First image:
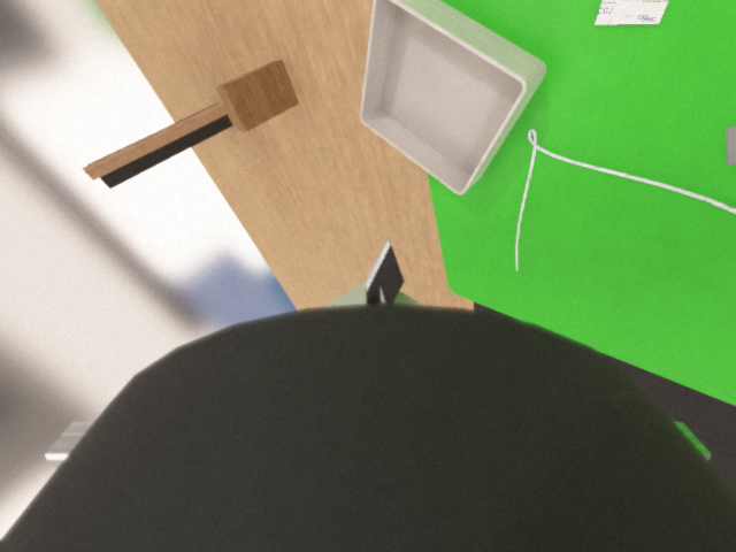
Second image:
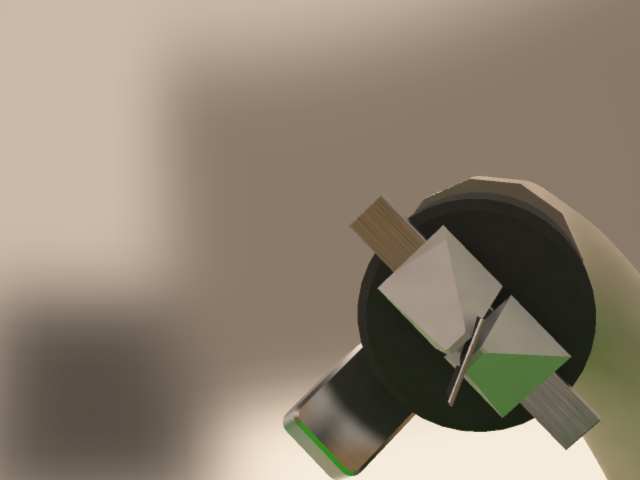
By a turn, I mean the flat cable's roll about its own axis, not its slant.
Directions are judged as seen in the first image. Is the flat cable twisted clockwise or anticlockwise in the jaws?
Clockwise

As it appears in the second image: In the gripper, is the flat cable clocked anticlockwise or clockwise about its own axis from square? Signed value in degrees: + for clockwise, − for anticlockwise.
-25
